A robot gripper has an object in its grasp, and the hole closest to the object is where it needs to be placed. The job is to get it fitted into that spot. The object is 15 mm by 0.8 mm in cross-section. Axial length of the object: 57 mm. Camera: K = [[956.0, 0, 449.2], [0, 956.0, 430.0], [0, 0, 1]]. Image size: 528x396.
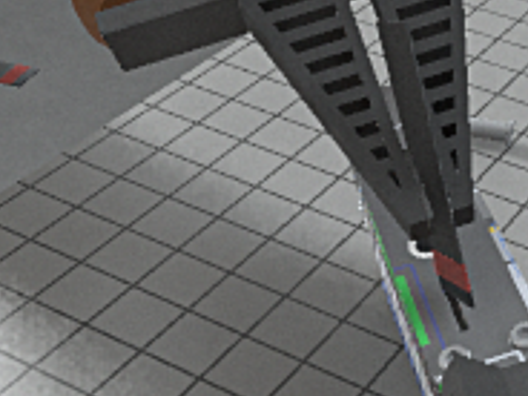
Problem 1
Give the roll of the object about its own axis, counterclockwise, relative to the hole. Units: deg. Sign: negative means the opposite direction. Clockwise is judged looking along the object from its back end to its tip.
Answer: 14.4
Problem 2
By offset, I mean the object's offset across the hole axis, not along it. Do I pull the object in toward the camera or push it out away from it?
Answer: Push it out away from the camera, 1.5 mm.
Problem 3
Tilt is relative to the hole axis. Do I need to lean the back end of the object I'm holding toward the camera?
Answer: Yes.
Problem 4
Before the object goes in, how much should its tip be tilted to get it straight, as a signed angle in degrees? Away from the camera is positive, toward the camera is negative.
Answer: +21.0°
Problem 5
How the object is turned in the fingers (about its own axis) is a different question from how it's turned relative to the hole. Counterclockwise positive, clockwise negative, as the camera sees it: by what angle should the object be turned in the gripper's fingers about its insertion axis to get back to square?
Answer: -14.7°
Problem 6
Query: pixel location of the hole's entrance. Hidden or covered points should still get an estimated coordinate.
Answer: (454, 306)
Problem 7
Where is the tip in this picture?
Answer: (458, 298)
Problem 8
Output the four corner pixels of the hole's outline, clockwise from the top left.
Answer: (441, 284), (448, 281), (469, 328), (460, 331)
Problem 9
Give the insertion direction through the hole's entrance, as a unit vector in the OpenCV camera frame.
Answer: [0.18, 0.60, 0.78]
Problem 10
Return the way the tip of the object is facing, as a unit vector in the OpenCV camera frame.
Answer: [0.22, 0.83, 0.50]
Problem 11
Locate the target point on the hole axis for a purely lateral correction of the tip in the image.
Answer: (452, 295)
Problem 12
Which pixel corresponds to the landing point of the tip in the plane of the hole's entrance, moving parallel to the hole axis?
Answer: (460, 309)
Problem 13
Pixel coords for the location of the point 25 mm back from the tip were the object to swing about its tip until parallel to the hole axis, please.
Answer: (436, 208)
